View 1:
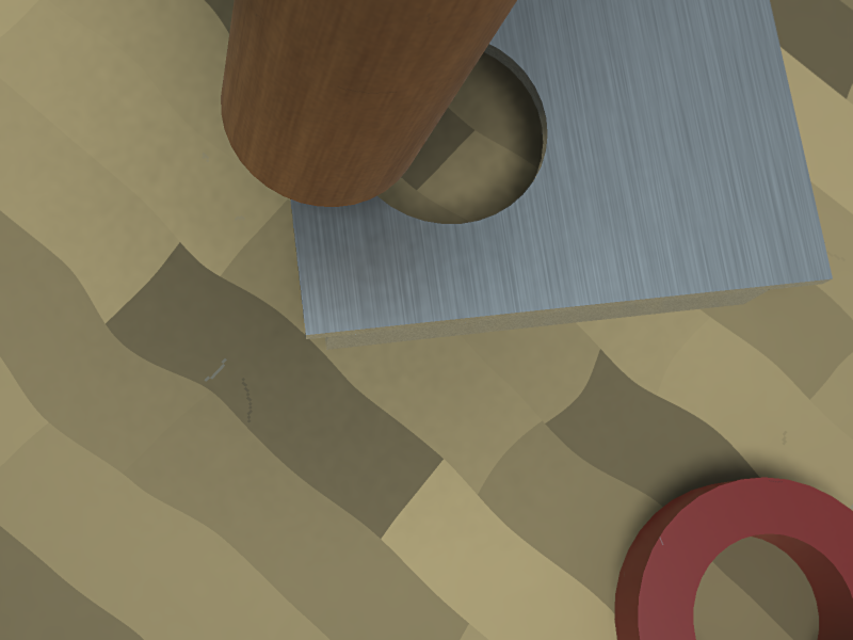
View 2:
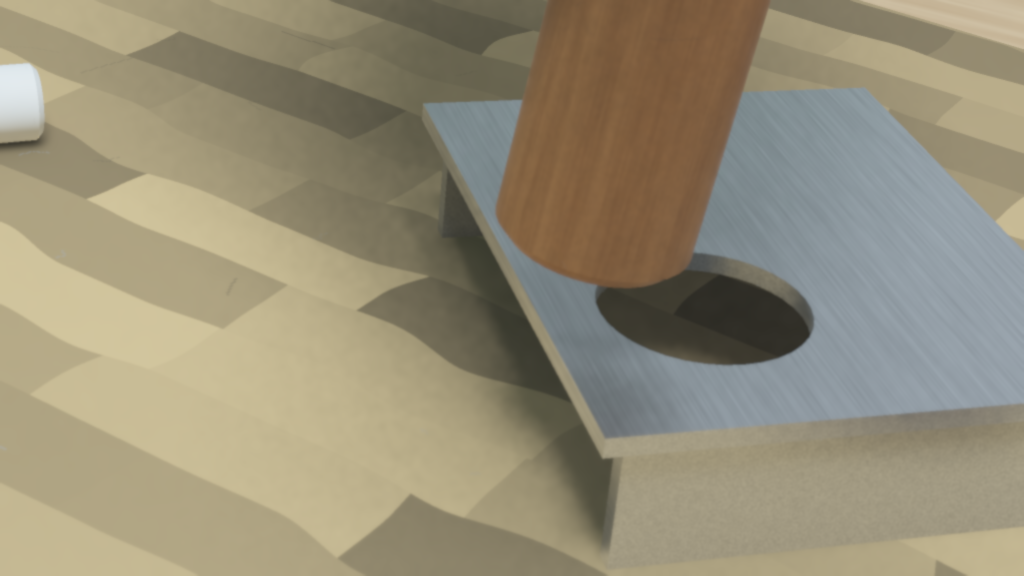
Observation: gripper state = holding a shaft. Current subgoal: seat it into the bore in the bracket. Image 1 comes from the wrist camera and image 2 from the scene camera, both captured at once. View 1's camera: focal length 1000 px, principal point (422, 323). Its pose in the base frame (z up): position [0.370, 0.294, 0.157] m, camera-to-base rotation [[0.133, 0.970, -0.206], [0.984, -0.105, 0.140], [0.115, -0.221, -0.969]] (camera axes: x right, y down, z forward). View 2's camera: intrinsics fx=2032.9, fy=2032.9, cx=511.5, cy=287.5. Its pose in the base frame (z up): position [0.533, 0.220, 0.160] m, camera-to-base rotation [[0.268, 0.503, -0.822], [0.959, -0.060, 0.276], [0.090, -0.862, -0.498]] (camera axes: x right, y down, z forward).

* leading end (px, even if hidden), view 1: (321, 116)
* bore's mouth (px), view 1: (446, 125)
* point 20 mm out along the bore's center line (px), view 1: (468, 60)
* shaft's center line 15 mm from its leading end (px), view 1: (341, 63)
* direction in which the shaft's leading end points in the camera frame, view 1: [-0.25, 0.22, 0.94]
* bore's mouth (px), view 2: (704, 306)
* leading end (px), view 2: (590, 243)
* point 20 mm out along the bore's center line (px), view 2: (725, 175)
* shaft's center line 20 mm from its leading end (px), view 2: (628, 105)
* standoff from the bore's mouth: 12.4 mm
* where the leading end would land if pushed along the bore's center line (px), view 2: (579, 325)
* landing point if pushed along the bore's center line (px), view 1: (320, 153)
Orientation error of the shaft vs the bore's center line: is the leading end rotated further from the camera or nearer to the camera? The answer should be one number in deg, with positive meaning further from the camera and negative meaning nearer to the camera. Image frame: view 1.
-2
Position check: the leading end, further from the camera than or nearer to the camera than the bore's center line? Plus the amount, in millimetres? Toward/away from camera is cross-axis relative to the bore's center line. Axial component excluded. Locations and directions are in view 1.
8.2 mm nearer
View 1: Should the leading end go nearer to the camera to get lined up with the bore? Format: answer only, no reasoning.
no
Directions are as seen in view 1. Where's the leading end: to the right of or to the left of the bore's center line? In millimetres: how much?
17.1 mm left
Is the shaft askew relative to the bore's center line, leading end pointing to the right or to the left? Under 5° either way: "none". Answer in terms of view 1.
left
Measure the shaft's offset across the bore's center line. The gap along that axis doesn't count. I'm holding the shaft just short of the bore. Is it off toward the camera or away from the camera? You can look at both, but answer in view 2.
It's off toward the camera.
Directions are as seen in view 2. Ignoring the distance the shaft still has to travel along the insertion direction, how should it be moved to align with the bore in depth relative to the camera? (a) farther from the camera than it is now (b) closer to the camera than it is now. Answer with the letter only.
a
